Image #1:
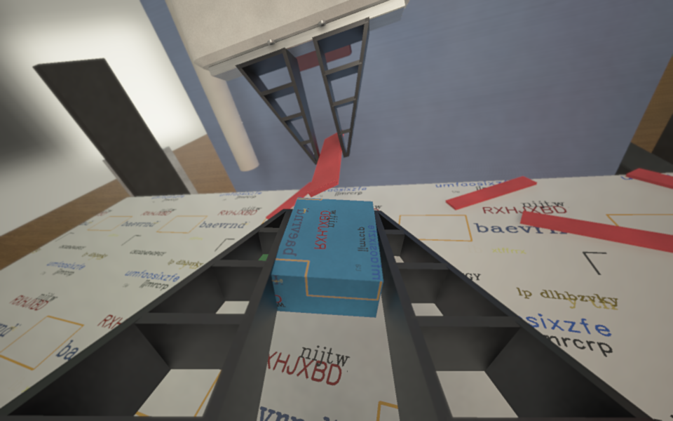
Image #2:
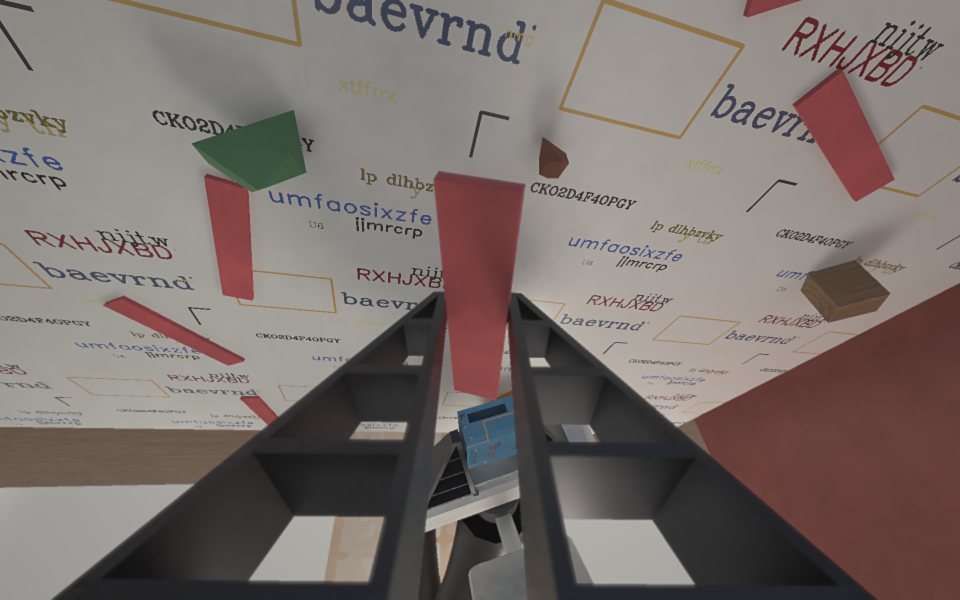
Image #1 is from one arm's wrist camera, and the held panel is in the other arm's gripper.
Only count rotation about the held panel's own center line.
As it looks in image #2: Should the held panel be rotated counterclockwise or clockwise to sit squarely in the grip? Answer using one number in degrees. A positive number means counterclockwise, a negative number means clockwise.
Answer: +13.6
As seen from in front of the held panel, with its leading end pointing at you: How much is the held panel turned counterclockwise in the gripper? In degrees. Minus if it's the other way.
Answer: +13.6
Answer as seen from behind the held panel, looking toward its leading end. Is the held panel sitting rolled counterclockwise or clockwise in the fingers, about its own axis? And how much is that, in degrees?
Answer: Clockwise, 13.6°
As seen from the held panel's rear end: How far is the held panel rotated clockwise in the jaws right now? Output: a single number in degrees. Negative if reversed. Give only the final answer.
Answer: +13.6
